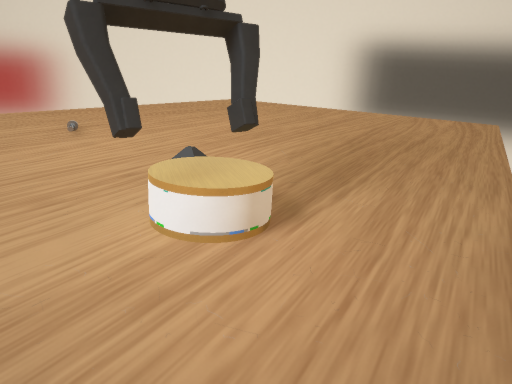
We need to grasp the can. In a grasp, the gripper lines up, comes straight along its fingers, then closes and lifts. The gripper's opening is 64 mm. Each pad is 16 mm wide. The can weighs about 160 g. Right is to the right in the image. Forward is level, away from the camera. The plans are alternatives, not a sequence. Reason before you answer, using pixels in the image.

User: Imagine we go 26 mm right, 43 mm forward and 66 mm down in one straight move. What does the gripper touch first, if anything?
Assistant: Path of the gripper's tip: (191, 130) to (235, 211)
Height above the table: 66 mm to 0 mm
After 36 mm, a finger hits the can at (255, 166).
Answer: The can

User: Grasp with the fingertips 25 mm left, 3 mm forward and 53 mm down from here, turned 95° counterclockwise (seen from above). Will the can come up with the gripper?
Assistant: Open fingertips: (132, 196) and (177, 227)
Their height above the table: 14 mm
Way in: clear.
The fingers overlap it by 13 mm from their tips.
They meet a corner or a slope.
That's too steep for friction to hold.
Answer: No
